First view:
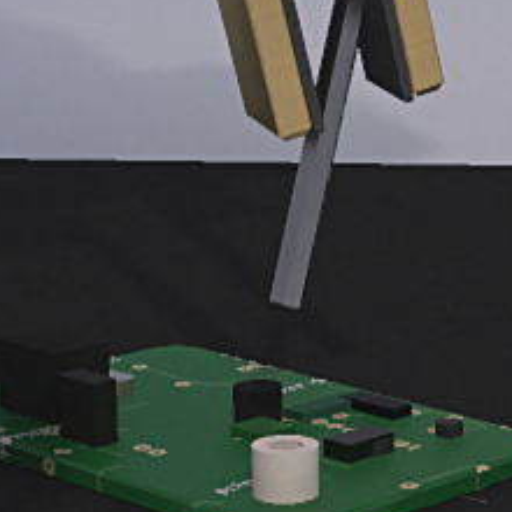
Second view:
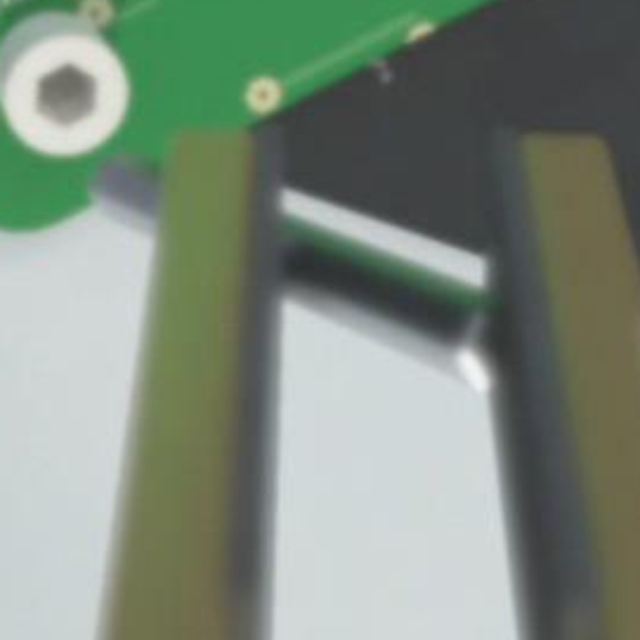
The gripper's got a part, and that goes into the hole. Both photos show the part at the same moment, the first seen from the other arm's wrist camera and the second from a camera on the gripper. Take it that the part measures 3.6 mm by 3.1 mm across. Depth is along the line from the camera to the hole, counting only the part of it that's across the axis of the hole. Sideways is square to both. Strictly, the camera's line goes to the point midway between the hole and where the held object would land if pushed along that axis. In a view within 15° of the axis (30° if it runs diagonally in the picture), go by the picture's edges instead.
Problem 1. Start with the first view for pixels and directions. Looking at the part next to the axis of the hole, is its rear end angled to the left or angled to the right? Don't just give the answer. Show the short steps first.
Tip at [285, 306]
30 mm back along its center line: [347, 15]
If it were straight, that would be at [282, 7]
The difference has a component of 66.3 px to the right
At about 10.12 px/mm, that's 66.3 / 10.12 = 6.6 mm
Its rear end leans asin(6.6 / 30) = 13° that way, so its tip points to the left
Final answer: Right
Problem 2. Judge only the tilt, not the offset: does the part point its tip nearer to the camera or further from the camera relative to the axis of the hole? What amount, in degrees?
11 degrees nearer
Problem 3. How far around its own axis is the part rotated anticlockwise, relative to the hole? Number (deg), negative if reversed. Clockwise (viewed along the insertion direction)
-24
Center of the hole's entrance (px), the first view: [285, 444]
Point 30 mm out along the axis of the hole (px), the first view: [282, 155]
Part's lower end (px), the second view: [116, 183]
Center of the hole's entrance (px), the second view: [66, 95]
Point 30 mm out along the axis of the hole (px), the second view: [179, 293]
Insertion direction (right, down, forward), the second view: [-0.23, -0.19, 0.95]
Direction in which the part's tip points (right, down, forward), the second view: [-0.48, -0.07, 0.88]
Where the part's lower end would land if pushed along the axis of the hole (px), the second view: [68, 98]
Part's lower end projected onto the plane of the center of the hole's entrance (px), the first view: [286, 445]
